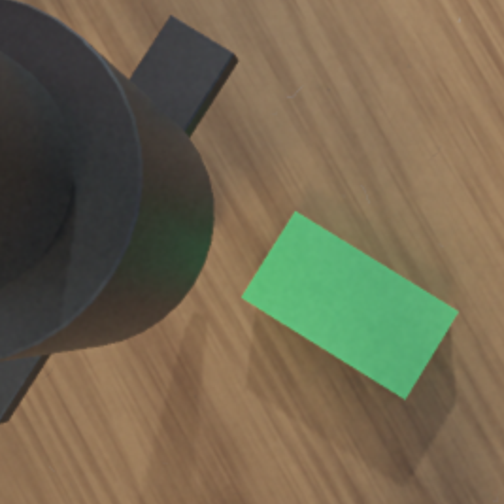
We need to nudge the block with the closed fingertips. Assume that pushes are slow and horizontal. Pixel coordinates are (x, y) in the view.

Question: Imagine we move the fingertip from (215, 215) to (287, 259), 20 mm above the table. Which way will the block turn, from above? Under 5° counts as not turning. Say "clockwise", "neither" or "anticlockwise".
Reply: neither
